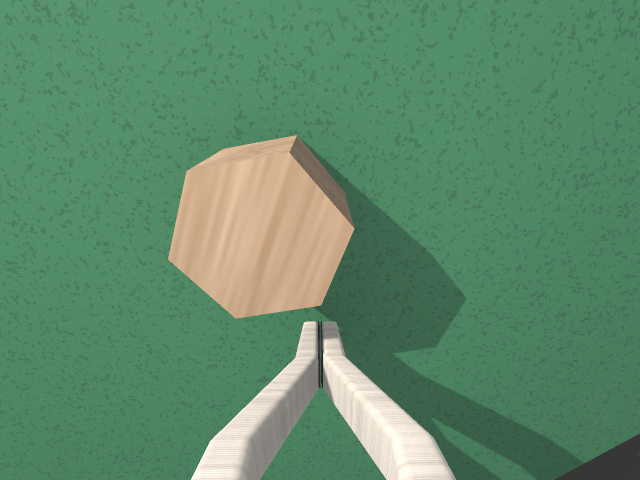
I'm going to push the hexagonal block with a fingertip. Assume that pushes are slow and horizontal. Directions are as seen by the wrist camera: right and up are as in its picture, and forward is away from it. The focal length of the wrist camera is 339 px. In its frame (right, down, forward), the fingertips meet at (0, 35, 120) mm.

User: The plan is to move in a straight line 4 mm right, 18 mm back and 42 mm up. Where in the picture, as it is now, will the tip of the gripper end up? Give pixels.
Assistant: (332, 218)

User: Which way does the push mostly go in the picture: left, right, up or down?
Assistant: up

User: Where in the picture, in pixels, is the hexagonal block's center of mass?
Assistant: (268, 220)

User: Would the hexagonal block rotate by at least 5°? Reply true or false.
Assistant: true
